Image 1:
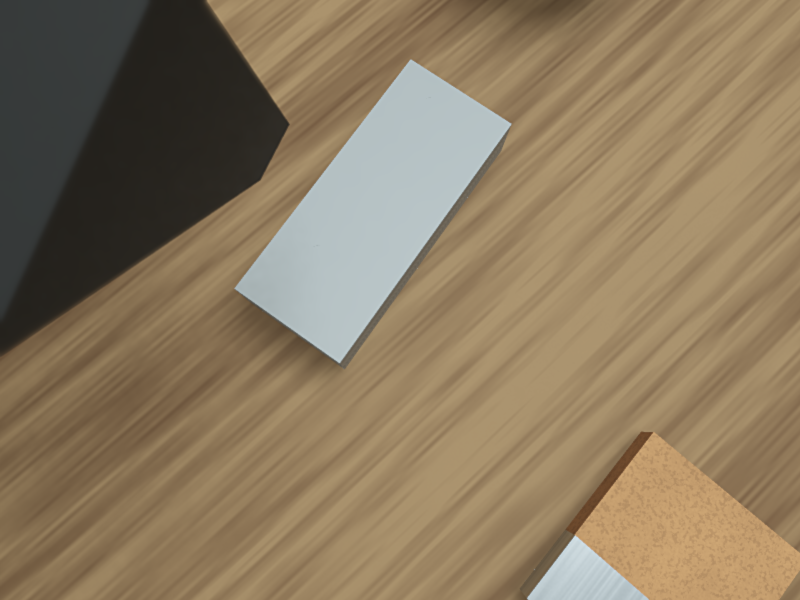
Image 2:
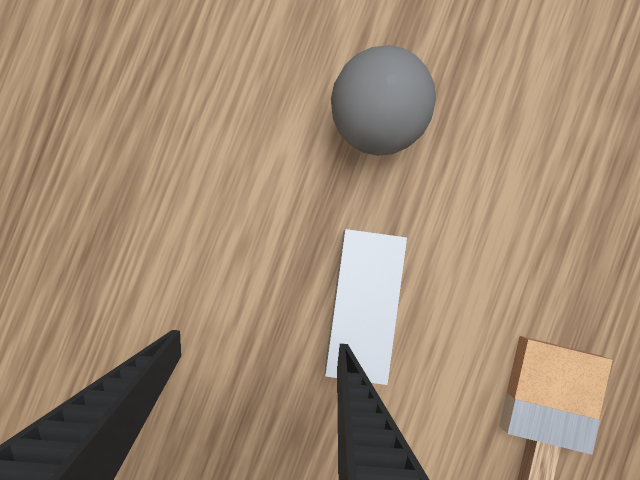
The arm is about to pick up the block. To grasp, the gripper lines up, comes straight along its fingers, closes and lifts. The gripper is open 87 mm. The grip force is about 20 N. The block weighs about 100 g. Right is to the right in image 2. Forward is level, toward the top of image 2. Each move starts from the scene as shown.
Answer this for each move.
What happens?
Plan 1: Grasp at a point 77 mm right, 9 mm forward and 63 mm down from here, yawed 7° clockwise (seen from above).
It's held firmly, and lifts cleanly.
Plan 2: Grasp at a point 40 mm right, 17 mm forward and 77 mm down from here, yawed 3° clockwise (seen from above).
A finger hits the block on the way in.
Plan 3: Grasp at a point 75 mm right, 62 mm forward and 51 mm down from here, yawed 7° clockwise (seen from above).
The fingers miss it, and close on air.
